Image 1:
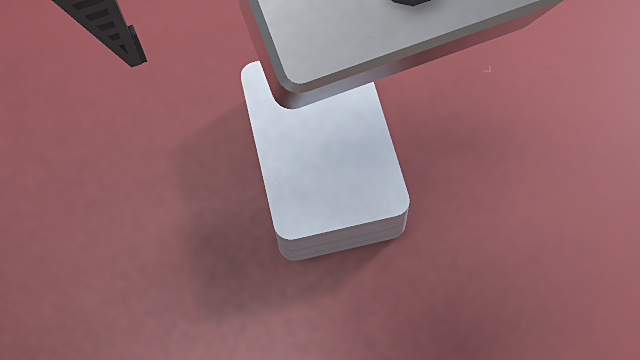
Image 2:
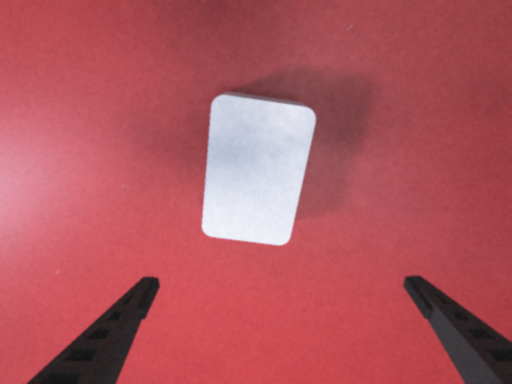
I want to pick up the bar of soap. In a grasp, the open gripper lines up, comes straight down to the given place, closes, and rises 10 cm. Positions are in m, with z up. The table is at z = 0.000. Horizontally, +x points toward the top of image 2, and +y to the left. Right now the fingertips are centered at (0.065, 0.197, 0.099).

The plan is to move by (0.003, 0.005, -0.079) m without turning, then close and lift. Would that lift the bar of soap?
Yes
